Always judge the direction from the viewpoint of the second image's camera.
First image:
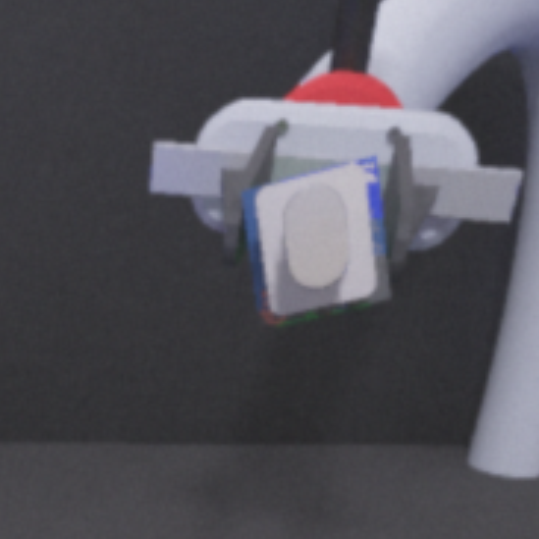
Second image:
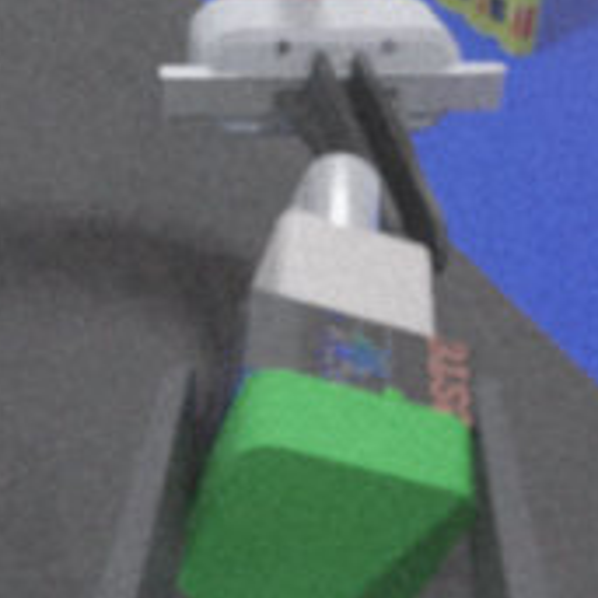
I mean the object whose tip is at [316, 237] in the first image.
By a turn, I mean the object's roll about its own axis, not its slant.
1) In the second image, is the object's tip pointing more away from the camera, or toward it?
away
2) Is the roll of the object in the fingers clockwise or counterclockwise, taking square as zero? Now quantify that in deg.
clockwise, 18°
